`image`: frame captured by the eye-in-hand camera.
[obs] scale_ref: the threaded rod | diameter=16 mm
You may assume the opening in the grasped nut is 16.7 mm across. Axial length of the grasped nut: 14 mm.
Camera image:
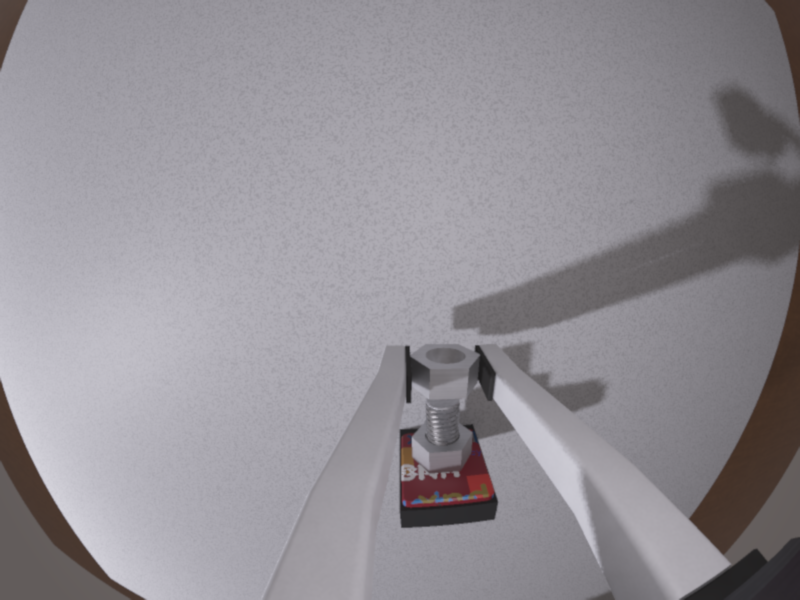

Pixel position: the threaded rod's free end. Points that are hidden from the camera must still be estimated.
(442, 399)

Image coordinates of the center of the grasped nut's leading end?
(443, 384)

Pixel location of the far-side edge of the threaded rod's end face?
(442, 391)

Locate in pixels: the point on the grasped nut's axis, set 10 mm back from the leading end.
(445, 363)

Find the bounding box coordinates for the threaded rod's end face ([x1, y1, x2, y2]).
[426, 391, 458, 407]

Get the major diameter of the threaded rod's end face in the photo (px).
32

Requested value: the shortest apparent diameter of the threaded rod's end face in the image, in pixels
16

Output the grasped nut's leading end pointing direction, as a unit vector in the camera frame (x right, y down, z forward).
[0.00, 0.97, 0.24]

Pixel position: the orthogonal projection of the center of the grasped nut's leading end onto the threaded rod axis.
(442, 379)

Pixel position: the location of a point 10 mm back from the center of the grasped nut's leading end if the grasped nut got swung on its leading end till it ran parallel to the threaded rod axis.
(443, 363)

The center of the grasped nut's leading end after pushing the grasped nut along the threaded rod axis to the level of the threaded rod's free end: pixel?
(443, 404)

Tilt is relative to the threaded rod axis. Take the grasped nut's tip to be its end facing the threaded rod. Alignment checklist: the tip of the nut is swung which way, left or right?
left

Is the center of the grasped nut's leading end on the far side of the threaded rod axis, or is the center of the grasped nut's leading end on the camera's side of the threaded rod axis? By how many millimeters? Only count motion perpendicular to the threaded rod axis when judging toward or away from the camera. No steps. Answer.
4.5 mm to the camera's side

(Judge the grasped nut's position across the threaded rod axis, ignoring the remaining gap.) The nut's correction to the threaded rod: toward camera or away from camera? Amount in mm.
Away from camera, 4.5 mm.

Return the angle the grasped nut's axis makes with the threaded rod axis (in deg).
3
